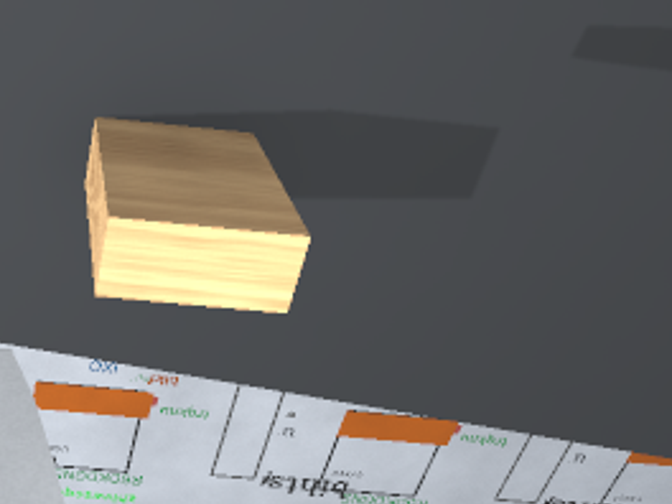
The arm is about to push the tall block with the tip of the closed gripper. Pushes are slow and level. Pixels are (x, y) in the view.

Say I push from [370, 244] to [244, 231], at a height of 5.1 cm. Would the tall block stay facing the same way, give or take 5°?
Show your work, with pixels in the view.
In the view, it goes mostly left.
The center of mass is at [182, 206]. Projected to the push's height, it's at [187, 222].
The push's line passes through the center of mass.
Pushing left, through the center of mass, slides it with almost no turn.
Answer: Yes.
